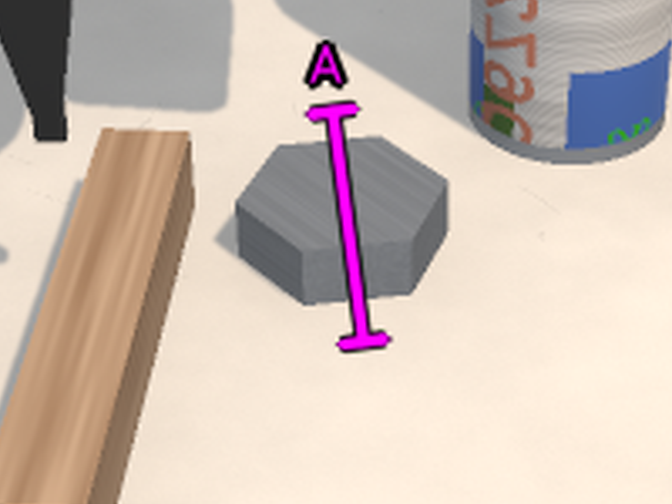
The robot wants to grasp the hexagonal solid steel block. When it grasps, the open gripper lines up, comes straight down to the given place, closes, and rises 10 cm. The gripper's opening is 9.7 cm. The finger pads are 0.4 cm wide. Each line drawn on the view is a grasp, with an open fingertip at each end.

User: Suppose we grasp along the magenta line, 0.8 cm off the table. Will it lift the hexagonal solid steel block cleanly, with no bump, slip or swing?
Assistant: Yes.
